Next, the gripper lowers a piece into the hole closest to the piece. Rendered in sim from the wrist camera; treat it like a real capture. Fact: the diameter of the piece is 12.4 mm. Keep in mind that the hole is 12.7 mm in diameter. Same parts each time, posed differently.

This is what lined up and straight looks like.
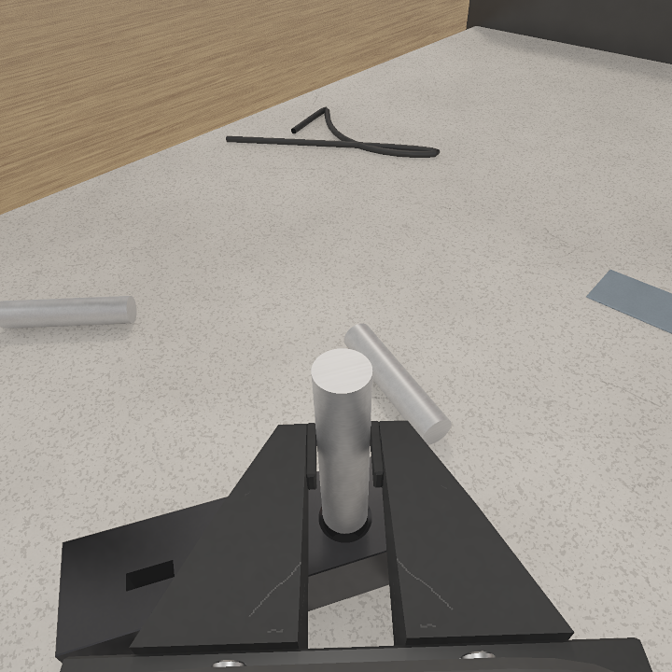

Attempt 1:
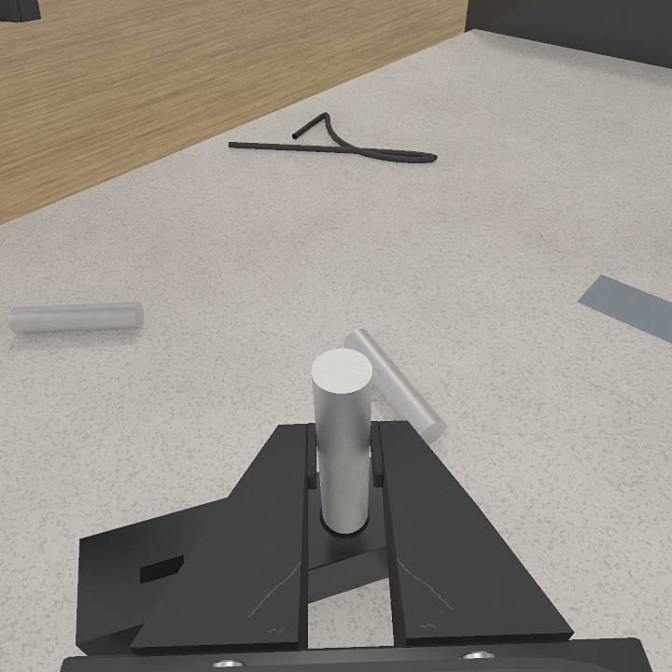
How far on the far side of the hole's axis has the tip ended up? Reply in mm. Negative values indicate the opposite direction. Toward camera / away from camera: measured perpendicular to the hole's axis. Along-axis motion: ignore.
-5
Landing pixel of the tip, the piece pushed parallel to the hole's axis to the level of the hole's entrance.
[345, 531]
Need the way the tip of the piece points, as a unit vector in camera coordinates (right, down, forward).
[0.02, 0.72, 0.69]

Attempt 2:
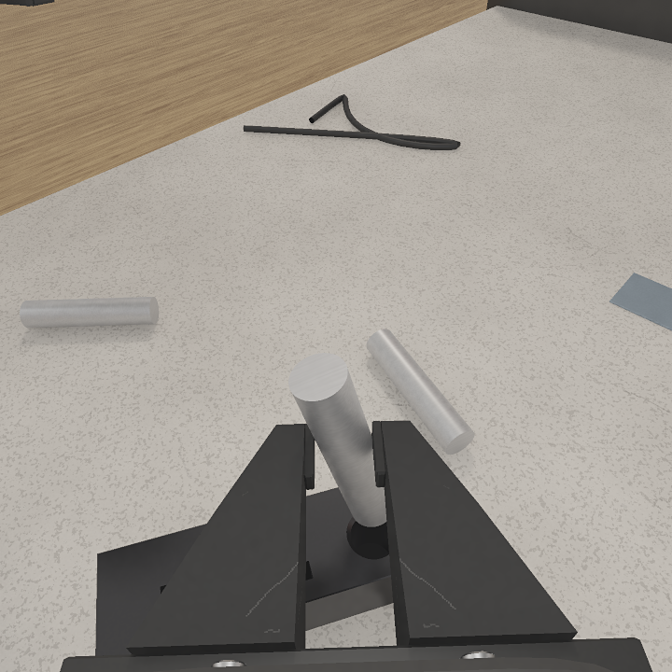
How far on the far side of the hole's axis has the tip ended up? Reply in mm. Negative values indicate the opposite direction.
4
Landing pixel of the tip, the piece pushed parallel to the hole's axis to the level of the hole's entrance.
[371, 520]
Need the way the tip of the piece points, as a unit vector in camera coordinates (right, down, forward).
[0.24, 0.67, 0.70]

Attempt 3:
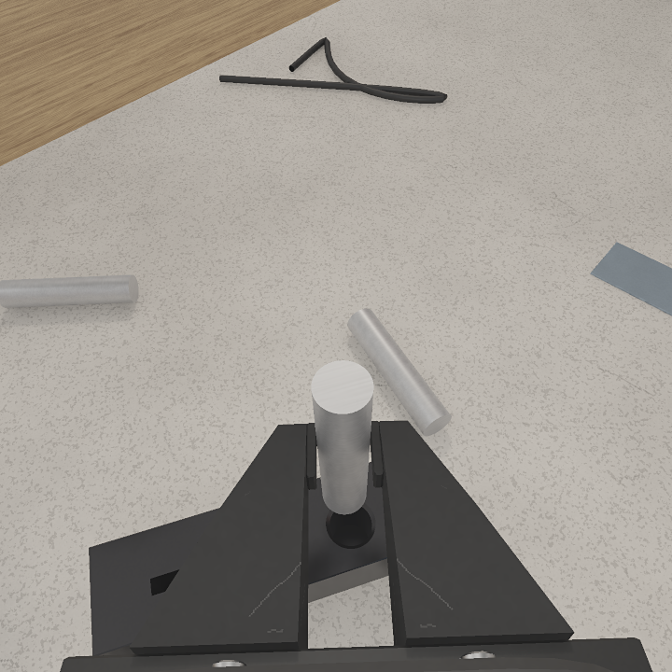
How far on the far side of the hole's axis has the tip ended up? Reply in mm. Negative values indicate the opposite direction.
4
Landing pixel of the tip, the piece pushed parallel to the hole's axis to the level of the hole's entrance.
[344, 509]
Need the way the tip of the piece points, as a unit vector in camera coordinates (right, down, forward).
[0.02, 0.60, 0.80]

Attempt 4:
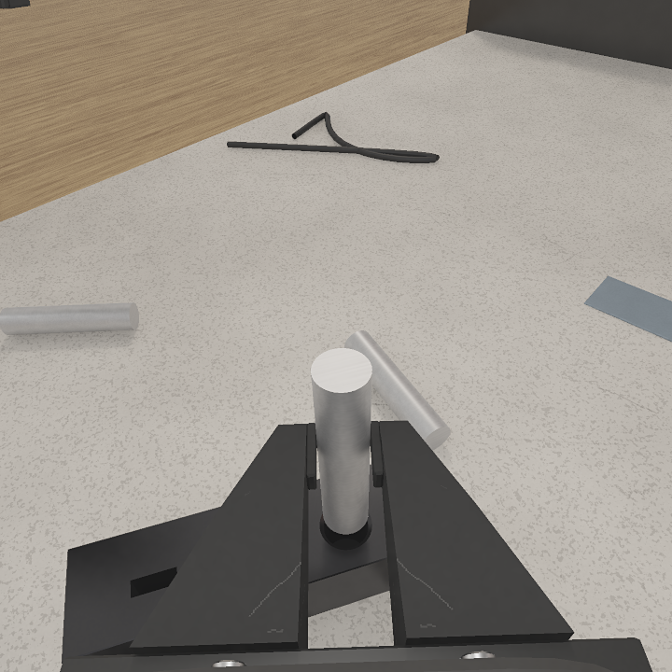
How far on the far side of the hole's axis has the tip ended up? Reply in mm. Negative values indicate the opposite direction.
0
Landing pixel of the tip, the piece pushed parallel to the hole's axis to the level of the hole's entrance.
[345, 524]
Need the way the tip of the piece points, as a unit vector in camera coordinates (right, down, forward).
[0.02, 0.73, 0.68]

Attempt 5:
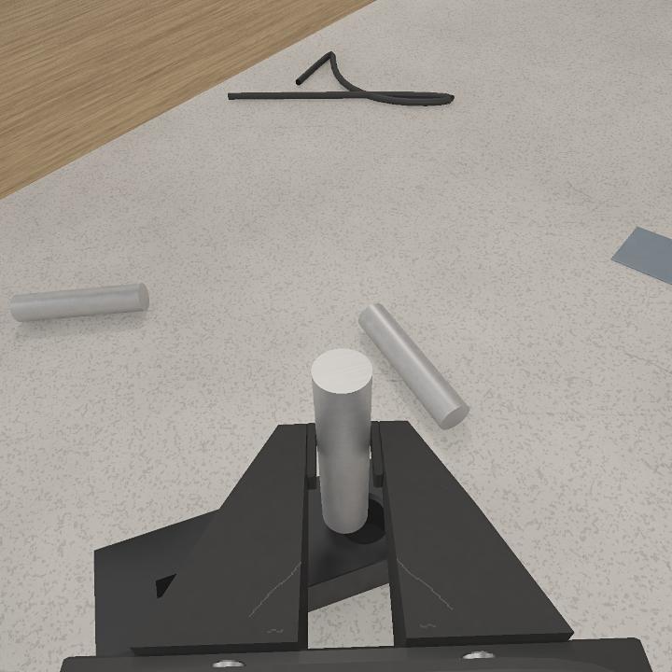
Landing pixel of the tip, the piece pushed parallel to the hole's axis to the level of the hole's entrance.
[346, 519]
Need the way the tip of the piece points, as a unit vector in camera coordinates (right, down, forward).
[0.02, 0.72, 0.69]

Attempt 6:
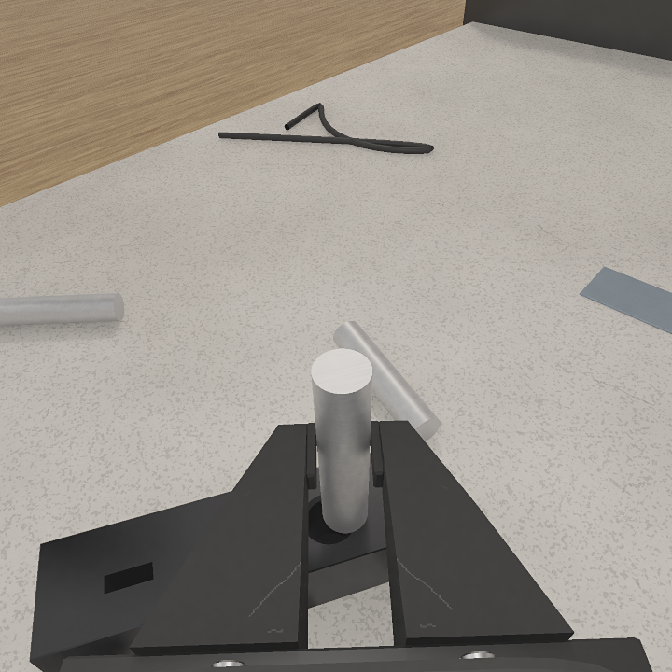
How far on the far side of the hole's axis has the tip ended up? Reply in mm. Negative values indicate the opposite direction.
2
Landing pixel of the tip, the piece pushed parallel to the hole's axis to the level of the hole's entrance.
[345, 512]
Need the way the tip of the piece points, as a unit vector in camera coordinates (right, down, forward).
[0.02, 0.72, 0.69]

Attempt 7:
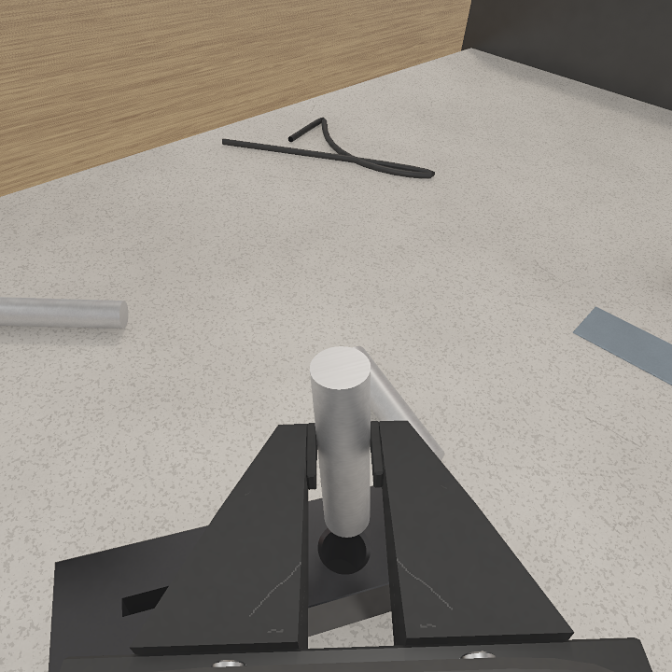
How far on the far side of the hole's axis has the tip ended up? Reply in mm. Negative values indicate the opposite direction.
4
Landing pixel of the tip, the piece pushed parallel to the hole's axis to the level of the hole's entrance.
[344, 533]
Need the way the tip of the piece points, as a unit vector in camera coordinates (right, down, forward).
[0.04, 0.75, 0.66]
